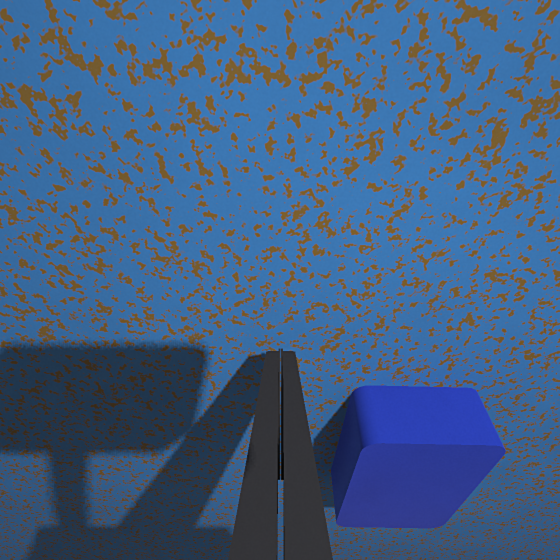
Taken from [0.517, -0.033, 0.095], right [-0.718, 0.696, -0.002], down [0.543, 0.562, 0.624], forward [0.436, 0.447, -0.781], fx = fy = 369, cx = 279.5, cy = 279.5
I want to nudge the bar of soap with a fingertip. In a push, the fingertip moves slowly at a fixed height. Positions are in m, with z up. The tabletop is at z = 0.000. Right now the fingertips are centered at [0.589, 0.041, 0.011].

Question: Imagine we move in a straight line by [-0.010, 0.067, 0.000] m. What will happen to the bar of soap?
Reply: It slides, and turns clockwise by about 15° (seen from above).

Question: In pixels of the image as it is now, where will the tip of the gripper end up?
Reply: [406, 423]

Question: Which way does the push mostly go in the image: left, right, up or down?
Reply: right

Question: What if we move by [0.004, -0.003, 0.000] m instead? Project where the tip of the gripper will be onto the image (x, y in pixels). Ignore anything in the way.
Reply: [265, 361]
